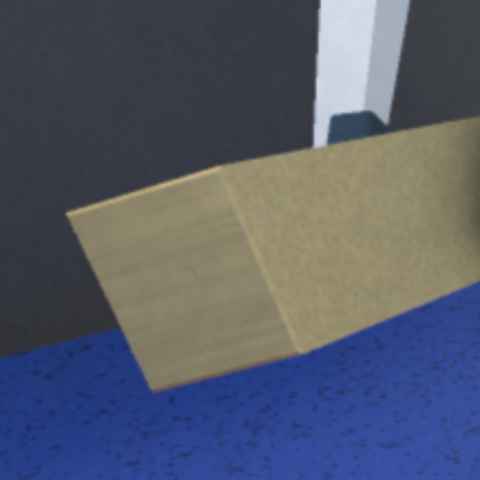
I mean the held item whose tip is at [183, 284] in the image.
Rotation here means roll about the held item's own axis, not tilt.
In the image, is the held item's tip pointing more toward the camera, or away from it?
Toward
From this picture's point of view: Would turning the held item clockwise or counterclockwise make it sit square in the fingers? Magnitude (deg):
Clockwise, 8.6°
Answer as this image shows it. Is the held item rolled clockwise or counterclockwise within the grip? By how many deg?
Counterclockwise, 8.6°
